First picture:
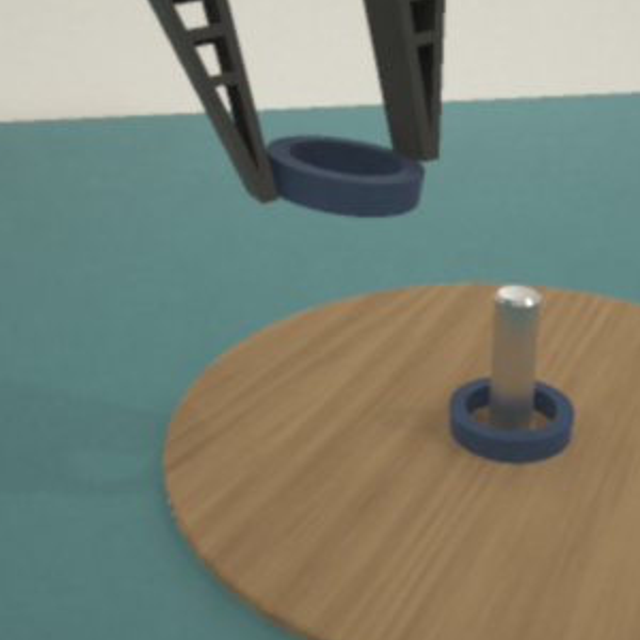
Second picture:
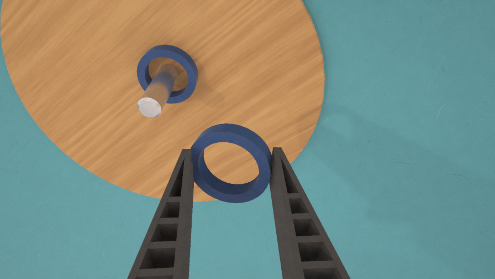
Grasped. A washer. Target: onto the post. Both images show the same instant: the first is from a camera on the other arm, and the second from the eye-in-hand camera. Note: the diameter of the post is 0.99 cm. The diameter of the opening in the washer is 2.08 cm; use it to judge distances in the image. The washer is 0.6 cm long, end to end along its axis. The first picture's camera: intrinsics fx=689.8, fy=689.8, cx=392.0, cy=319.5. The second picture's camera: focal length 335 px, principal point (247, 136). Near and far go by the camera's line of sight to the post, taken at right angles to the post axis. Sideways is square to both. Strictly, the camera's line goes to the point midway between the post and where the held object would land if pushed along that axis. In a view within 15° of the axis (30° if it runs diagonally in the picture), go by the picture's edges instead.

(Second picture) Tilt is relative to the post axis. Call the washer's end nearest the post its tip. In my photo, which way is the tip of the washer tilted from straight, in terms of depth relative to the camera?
Away from the camera
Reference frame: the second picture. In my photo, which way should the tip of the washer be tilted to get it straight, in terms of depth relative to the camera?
Toward the camera
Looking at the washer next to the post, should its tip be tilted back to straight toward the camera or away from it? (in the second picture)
Its tip should be tilted back toward the camera.
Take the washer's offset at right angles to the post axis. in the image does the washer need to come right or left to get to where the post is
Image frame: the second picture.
left
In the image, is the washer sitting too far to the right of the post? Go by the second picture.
Yes
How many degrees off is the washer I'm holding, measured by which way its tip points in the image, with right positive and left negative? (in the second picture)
10°
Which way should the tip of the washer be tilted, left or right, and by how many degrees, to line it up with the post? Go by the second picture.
Left, 10 degrees
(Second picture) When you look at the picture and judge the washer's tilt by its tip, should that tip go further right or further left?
The tip should go further left.
